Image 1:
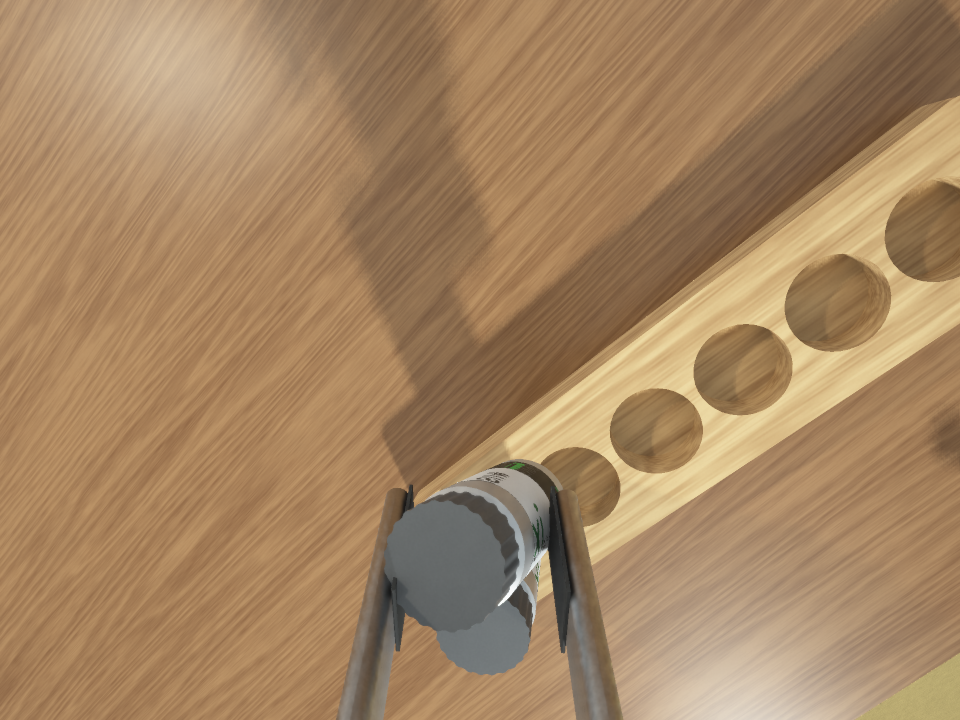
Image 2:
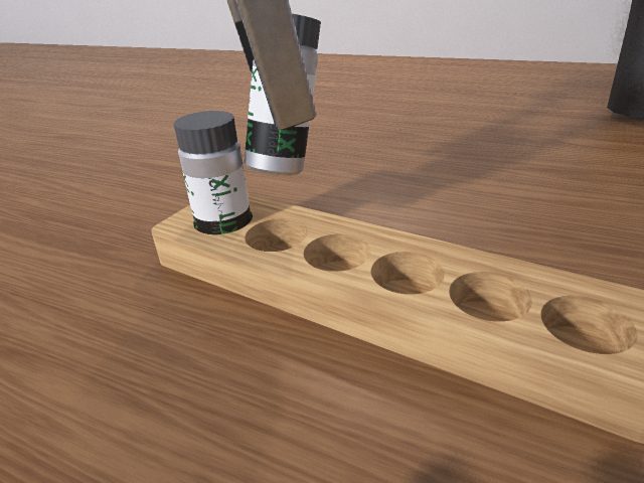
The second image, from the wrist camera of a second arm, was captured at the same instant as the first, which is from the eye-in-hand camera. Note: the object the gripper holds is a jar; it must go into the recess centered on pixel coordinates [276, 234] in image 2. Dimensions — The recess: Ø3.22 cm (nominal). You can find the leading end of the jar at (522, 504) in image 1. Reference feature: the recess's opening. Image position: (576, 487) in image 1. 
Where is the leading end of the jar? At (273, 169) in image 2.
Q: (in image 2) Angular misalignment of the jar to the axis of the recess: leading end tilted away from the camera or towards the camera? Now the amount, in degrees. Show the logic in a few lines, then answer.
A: If it were straight, the jar would be seen about 67° from end-on
It's seen about 80° from end-on
Its tail end leans 80 - 67 = 13° away from the camera, so its leading end points towards the camera
=> towards, 13°
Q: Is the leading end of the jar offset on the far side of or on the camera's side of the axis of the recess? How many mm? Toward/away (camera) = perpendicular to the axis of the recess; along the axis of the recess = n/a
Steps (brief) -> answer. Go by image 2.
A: Image 2: leading end at (273, 169), recess at (276, 234)
Image 1: leading end at (522, 504), recess at (576, 487)
Let g be the gap along the axis, d the offset away from image 2's camera, and s the offset to the right in image 2
s ≈ 2.7 mm
In image 2 it looks 33.3 mm out along the axis: 0.86 g + 0.51 d = 33.3
In image 1 it looks -17.4 mm across the axis (right is positive): -0.98 d + 0.2 s = -17.4
Solving: g = 27.9 mm, d = 18.3 mm
=> far side, 18.3 mm
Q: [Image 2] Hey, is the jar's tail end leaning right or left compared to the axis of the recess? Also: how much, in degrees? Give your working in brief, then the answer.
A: Leading end at (273, 169)
10 mm back along its center line: (275, 150)
If it were straight, that would be at (271, 151)
The difference has a component of 4.5 px right
At about 1.98 px/mm, that's 4.5 / 1.98 = 2.3 mm
Its tail end leans asin(2.3 / 10) = 13° that way, so its leading end points left
=> right, 13°
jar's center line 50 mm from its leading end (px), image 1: (474, 541)
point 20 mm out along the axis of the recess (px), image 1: (576, 513)
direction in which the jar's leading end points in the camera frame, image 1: [0.31, 0.03, 0.95]
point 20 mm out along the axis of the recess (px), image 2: (271, 199)
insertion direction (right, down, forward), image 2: [0.06, 0.84, 0.53]
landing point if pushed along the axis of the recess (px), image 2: (279, 216)
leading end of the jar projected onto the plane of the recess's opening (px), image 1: (528, 470)
